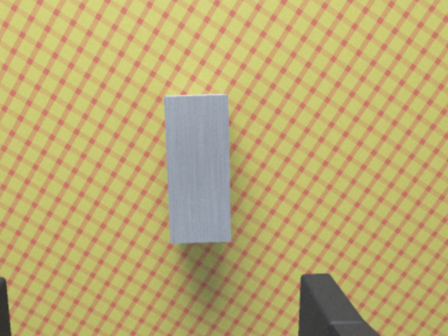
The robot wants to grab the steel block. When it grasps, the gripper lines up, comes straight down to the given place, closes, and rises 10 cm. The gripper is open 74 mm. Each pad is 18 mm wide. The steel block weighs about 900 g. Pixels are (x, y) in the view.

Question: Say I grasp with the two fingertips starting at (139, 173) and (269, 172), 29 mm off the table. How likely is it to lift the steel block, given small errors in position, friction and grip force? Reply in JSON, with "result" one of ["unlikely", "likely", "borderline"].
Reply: {"result": "likely"}
